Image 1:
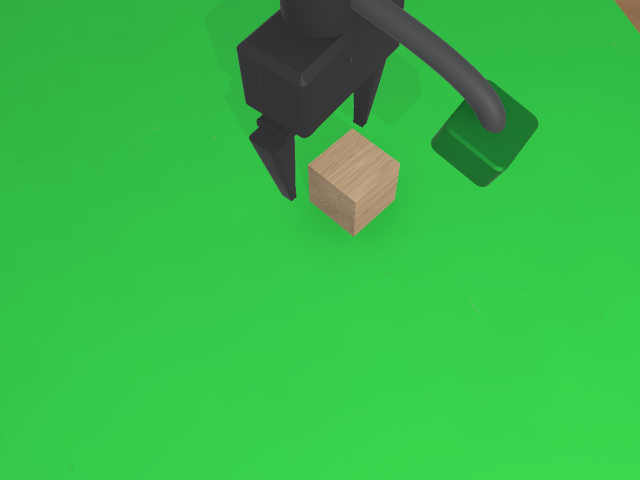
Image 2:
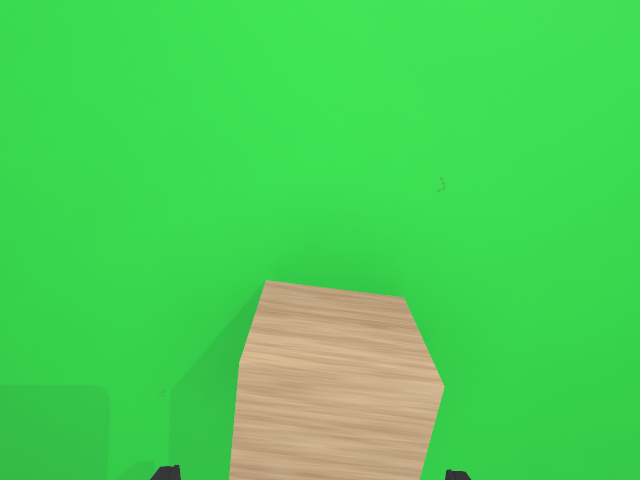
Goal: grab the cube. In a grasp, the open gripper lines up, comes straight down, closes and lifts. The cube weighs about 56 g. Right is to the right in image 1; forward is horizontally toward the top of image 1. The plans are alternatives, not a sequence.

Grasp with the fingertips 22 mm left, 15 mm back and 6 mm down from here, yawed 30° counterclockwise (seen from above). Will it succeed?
No.

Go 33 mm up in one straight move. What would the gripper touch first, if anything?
Nothing

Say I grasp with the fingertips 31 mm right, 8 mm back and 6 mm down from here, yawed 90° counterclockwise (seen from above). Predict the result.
It's held firmly, and lifts cleanly.

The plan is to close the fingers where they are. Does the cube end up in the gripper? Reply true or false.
false

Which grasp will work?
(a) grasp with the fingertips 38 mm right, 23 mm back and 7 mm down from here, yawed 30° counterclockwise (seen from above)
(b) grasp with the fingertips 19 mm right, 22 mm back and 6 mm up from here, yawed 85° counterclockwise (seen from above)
(b)

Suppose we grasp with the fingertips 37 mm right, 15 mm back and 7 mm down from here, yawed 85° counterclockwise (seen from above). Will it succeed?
Yes

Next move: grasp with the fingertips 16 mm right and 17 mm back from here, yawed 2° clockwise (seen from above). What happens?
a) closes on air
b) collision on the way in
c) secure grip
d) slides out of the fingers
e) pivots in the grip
c

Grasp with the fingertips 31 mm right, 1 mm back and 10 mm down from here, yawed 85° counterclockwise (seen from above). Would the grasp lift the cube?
Yes.

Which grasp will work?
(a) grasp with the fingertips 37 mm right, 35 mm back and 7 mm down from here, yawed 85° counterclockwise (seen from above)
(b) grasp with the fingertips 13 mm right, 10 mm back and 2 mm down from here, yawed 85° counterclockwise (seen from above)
(b)
